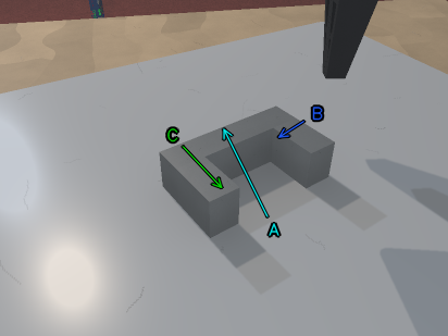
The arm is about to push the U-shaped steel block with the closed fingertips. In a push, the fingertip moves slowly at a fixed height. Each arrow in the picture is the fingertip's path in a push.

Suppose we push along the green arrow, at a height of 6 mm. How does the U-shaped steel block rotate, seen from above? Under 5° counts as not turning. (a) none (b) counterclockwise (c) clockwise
b
